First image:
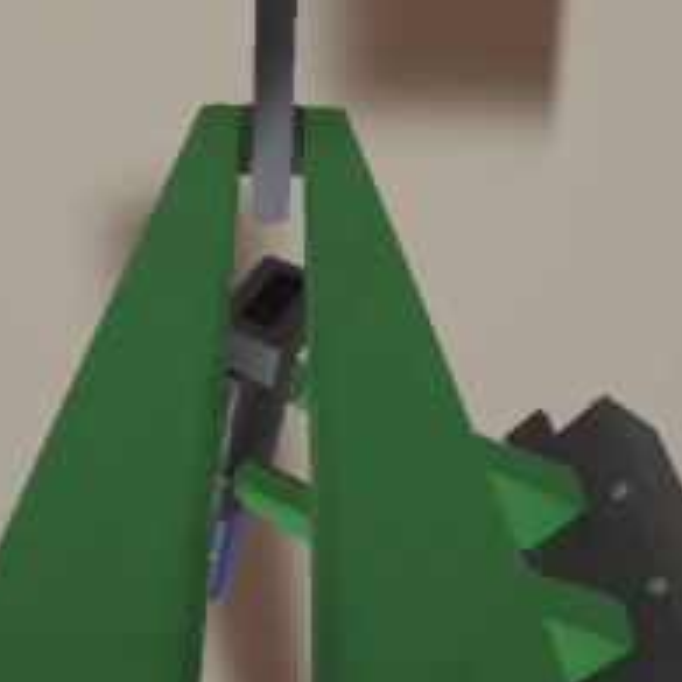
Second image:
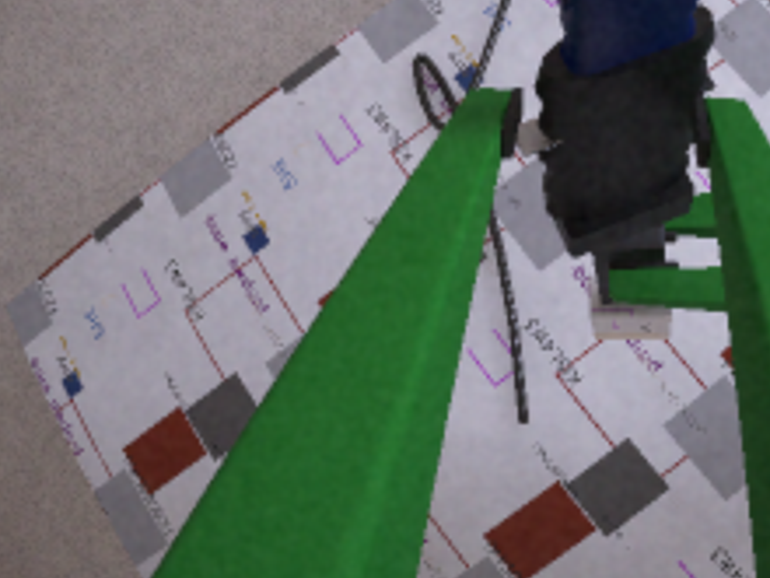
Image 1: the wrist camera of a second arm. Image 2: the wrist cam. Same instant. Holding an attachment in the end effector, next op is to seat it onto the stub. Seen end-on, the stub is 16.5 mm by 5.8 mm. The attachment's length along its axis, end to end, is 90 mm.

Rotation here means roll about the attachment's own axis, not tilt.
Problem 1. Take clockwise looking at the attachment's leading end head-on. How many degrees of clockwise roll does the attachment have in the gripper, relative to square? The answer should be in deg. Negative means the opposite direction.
26
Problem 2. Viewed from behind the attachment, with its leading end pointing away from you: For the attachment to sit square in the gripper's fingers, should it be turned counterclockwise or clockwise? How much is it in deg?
clockwise, 26°
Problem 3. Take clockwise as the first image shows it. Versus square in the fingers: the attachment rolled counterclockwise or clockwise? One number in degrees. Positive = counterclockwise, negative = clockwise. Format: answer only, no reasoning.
-26
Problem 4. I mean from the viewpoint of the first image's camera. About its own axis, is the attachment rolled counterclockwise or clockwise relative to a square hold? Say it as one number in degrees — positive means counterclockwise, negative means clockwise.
-26
